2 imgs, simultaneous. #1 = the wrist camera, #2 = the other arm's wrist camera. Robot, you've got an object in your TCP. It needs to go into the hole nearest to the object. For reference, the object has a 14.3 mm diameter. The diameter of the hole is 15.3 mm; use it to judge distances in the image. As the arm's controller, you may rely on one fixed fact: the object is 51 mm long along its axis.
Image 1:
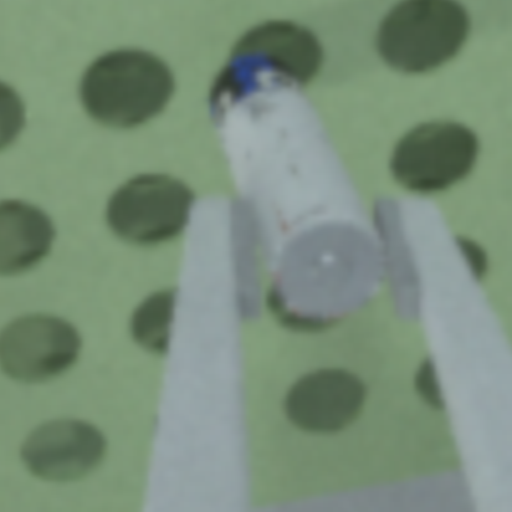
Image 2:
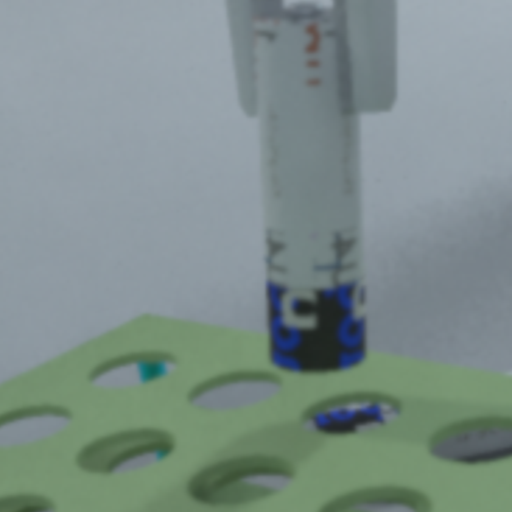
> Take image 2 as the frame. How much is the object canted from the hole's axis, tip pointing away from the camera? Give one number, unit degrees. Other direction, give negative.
-2
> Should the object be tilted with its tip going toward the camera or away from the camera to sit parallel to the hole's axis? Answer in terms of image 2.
away
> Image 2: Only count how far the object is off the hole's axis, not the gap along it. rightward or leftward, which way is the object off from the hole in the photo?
leftward
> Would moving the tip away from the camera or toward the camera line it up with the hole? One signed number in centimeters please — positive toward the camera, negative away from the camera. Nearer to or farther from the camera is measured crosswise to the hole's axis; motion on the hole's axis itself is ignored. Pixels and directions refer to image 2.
0.30
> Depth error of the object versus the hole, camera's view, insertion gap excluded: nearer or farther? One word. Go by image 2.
farther
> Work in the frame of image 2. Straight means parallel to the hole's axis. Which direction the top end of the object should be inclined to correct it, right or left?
It should be inclined to the left.
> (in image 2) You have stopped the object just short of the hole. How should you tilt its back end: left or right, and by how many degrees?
Left, 7°
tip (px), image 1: (254, 96)
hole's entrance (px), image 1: (275, 63)
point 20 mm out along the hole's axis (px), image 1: (296, 132)
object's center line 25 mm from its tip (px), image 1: (288, 173)
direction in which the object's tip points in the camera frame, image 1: [-0.14, -0.33, 0.93]
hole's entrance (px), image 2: (350, 412)
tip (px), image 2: (317, 358)
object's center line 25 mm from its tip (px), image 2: (312, 192)
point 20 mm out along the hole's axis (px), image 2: (330, 285)
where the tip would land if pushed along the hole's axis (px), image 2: (326, 408)
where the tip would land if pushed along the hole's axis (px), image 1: (247, 69)
